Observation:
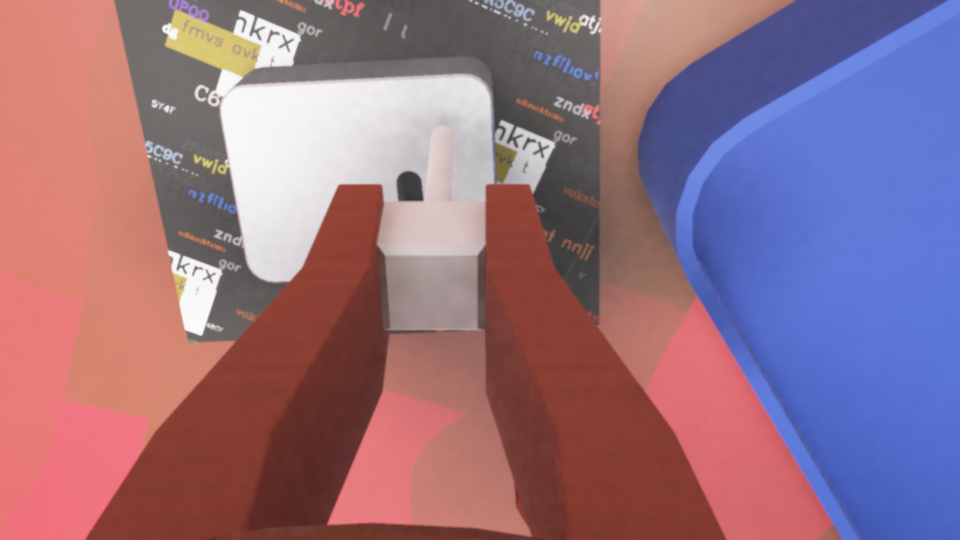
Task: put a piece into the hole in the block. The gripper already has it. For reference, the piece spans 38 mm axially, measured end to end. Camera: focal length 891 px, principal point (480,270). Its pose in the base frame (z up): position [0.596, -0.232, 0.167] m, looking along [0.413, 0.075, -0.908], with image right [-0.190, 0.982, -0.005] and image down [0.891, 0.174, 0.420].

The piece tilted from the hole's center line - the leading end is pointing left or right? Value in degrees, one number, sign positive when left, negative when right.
2.2

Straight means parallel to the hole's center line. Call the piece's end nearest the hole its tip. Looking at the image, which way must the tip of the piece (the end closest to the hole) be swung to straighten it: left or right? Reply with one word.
right

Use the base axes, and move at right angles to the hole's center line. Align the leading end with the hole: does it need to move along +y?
no

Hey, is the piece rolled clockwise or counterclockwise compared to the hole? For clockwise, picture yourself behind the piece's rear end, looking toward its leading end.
clockwise

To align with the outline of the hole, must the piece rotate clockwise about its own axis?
no

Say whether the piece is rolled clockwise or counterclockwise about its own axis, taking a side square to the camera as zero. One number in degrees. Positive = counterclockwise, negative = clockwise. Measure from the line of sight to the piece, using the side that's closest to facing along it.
5.3

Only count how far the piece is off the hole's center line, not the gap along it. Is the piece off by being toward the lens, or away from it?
Toward the lens, 13.5 mm.

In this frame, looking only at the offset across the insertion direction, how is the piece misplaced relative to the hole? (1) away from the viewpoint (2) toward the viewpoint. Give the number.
2

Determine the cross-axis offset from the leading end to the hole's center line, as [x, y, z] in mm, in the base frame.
[13.4, -4.1, 0.0]

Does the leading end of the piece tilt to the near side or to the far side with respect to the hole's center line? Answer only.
near side

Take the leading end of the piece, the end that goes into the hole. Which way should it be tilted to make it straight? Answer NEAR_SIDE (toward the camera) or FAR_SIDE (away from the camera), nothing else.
FAR_SIDE

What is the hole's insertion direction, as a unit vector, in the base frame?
[0.00, 0.00, -1.00]
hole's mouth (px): (410,198)
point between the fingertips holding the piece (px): (436,249)
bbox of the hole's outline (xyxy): [396, 171, 424, 224]
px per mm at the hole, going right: 5.8
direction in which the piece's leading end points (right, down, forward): [0.00, -0.56, 0.83]
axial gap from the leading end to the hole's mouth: 12.7 mm
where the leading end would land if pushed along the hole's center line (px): (446,129)
